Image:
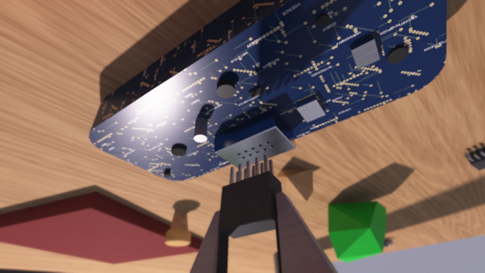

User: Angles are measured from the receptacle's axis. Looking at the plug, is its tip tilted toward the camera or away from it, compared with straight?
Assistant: away

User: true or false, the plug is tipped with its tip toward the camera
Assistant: false

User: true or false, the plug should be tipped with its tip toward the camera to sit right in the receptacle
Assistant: true

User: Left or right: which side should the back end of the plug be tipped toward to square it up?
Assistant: Right

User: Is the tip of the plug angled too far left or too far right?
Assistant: Too far right

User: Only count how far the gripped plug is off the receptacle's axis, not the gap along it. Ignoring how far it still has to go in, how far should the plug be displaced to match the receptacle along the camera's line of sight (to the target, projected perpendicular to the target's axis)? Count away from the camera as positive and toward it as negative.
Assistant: +8 mm

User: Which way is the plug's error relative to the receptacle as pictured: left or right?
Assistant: Left

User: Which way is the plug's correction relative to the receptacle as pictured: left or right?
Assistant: Right

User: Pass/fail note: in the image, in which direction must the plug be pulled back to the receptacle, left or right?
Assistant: Right
